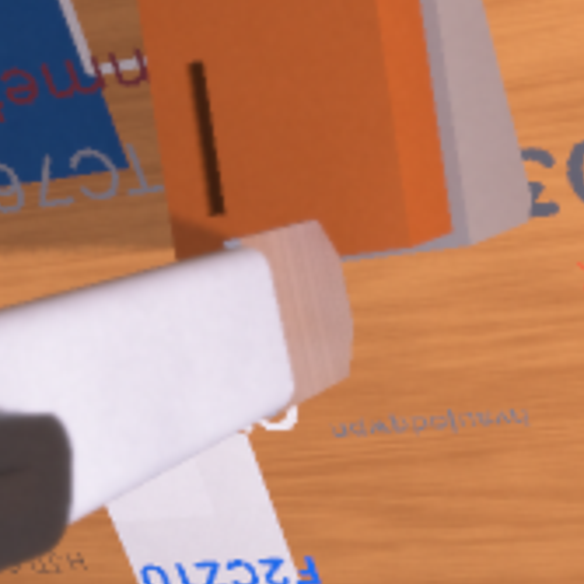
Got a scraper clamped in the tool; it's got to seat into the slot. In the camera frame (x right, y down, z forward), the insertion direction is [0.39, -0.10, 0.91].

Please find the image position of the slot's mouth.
(205, 138)
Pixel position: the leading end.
(343, 292)
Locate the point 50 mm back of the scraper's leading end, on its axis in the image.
(212, 343)
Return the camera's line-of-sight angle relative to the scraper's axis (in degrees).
17 degrees
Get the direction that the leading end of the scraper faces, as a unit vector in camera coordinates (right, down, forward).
[0.39, -0.10, 0.91]
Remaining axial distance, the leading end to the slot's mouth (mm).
4.8 mm
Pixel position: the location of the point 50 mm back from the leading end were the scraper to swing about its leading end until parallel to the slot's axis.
(213, 344)
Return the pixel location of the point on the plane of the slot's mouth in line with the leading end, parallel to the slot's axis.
(353, 288)
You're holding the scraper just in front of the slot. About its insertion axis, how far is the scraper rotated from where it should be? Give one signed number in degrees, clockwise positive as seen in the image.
-4°
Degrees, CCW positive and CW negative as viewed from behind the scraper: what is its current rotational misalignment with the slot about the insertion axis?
4°
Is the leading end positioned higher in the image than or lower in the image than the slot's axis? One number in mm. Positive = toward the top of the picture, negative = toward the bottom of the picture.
-24.0
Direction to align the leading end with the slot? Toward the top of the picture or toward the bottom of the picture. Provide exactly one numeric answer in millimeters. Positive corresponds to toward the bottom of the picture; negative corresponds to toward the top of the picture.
-24.0
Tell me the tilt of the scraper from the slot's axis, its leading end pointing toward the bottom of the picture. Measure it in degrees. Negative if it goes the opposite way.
0
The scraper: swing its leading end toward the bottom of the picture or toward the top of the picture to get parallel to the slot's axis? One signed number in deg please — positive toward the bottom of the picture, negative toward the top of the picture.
0
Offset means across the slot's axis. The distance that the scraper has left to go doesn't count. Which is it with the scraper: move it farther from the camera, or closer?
Move it farther from the camera, 15.5 mm.
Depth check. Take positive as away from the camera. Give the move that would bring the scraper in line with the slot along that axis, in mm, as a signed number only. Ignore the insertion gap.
+15.5
